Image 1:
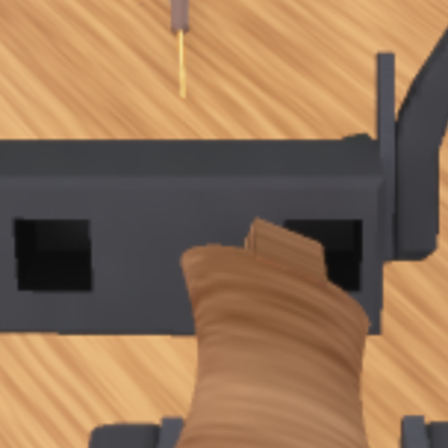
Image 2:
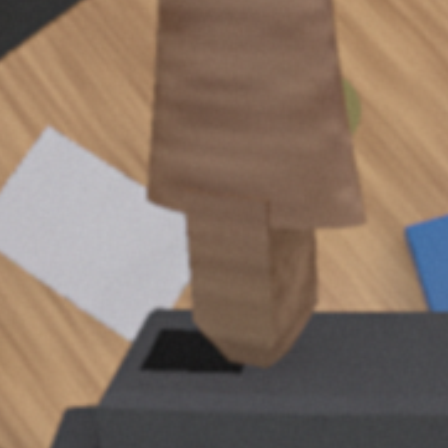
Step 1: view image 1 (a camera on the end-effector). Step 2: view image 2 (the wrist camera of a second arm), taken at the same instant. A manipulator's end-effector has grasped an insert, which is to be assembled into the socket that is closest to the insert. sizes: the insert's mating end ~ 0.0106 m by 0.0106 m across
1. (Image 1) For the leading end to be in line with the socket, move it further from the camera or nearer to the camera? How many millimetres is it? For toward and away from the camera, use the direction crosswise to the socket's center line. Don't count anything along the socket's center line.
2.0 mm further
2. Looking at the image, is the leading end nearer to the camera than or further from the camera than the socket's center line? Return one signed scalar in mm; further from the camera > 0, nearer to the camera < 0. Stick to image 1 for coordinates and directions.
-2.0
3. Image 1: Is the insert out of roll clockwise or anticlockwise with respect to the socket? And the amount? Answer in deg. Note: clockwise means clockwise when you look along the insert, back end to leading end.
23 deg clockwise
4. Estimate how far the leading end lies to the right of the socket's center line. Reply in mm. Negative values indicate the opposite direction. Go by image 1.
-7.4
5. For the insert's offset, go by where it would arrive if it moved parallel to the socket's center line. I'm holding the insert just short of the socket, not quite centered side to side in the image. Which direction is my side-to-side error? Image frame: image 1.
Leftward.
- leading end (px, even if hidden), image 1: (273, 248)
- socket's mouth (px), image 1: (322, 256)
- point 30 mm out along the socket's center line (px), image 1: (332, 339)
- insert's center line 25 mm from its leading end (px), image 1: (277, 314)
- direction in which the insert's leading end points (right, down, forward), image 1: [0.00, -0.26, 0.97]
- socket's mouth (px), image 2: (199, 350)
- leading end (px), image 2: (259, 355)
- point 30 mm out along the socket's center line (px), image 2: (183, 102)
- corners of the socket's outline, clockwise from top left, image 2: (160, 328), (255, 330), (241, 374), (138, 371)
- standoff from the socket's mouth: 0.2 mm
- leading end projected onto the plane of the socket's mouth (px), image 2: (259, 357)
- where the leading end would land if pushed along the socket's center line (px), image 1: (273, 247)
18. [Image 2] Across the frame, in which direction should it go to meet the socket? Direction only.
left
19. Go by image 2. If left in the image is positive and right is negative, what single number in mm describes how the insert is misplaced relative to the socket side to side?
-7.2 mm
